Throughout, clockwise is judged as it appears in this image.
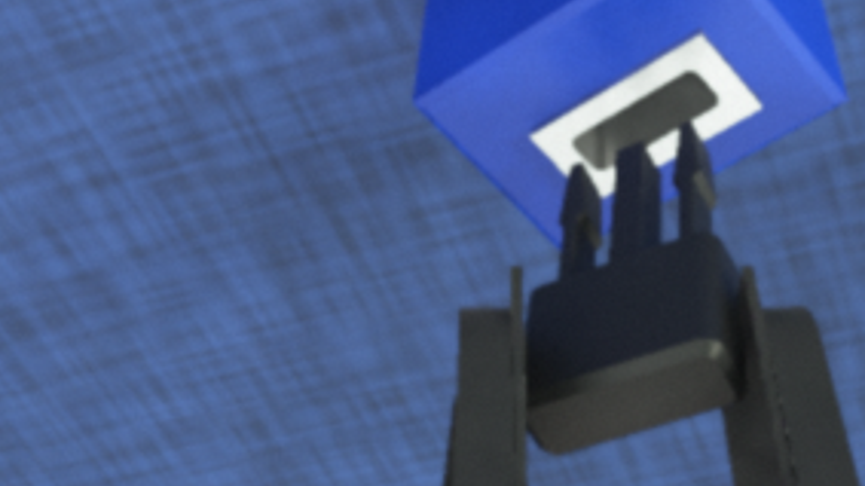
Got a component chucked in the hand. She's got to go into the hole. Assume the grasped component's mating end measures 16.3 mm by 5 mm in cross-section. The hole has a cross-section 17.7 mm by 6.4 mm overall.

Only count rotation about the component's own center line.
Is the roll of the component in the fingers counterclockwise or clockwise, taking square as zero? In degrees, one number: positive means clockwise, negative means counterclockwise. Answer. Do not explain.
-28.0
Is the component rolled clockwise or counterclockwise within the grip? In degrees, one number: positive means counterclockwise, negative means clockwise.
+28.0
